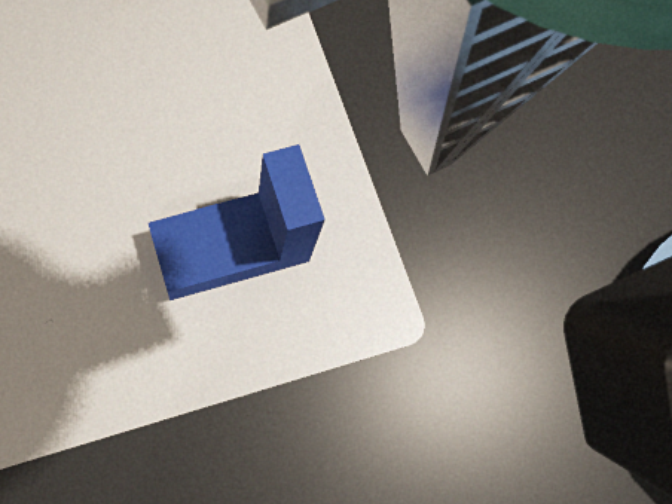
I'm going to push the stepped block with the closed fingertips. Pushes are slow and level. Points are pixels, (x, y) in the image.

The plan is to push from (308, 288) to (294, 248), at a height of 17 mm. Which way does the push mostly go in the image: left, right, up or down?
up

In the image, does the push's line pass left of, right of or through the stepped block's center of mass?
Right of it

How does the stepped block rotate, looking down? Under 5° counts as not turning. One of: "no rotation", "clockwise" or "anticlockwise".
anticlockwise
